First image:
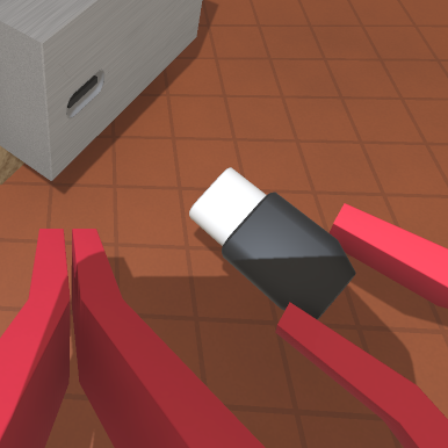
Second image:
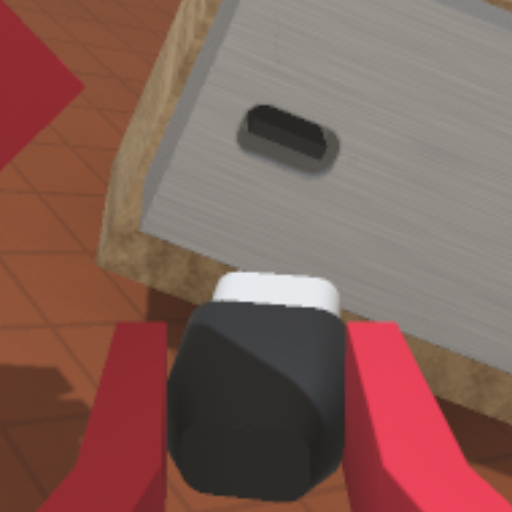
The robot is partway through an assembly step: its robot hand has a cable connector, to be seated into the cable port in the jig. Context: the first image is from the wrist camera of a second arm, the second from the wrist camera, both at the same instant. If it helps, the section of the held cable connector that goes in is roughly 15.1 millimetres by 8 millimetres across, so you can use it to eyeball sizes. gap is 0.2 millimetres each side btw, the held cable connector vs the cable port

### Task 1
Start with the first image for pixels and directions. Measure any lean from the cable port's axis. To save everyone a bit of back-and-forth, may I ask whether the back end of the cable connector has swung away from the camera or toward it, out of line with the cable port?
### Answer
Toward
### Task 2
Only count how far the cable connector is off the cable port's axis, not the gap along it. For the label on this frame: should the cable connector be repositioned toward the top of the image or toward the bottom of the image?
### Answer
Top
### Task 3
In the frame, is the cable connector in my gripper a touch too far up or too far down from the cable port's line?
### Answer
down
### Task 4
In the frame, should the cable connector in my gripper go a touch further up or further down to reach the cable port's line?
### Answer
up
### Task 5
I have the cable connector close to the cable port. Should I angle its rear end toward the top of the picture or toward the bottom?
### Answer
Top
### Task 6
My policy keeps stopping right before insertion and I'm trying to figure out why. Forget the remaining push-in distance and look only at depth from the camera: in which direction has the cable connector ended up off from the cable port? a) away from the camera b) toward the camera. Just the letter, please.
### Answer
a
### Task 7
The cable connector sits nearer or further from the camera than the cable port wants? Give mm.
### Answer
Further, 4.8 mm.
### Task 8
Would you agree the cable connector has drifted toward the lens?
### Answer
No
